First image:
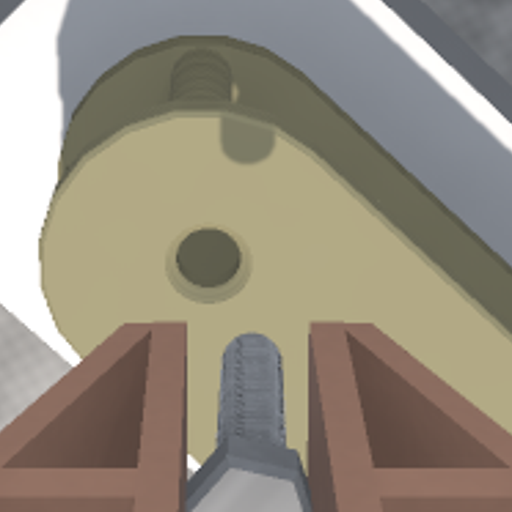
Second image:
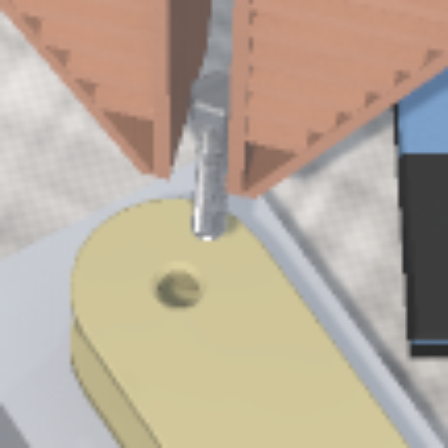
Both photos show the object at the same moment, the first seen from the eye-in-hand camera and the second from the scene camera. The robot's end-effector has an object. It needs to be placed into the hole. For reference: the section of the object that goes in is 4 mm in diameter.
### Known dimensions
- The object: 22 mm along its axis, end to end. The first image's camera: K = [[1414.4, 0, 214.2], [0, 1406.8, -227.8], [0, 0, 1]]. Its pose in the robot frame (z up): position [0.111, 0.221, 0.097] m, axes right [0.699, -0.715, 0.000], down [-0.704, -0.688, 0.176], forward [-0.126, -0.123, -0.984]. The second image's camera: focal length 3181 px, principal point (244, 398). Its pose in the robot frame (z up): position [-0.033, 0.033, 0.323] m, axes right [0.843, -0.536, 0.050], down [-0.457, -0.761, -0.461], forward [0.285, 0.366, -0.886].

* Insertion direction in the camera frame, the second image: [-0.05, 0.46, 0.89]
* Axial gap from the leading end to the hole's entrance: 13.3 mm
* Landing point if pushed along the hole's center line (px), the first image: (247, 256)
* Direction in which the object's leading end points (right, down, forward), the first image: [0.03, 0.04, 1.00]
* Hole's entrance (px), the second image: (178, 285)
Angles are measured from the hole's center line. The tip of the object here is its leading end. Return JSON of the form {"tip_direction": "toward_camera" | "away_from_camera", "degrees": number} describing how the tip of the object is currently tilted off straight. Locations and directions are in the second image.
{"tip_direction": "toward_camera", "degrees": 13}
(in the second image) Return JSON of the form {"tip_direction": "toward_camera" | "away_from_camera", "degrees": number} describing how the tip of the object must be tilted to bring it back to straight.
{"tip_direction": "away_from_camera", "degrees": 13}
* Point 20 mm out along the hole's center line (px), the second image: (184, 196)
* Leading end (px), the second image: (208, 229)
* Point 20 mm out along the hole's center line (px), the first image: (207, 435)
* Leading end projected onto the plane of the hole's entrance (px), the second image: (203, 286)
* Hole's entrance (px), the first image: (208, 263)
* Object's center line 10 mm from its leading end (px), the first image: (251, 427)
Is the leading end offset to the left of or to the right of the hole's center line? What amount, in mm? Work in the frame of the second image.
2.9 mm right
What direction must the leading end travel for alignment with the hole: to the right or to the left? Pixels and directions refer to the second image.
Left
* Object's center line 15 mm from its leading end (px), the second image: (216, 135)
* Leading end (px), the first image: (251, 362)
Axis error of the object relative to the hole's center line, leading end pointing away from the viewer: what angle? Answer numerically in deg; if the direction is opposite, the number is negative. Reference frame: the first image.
+12
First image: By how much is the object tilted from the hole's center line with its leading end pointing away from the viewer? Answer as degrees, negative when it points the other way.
+12
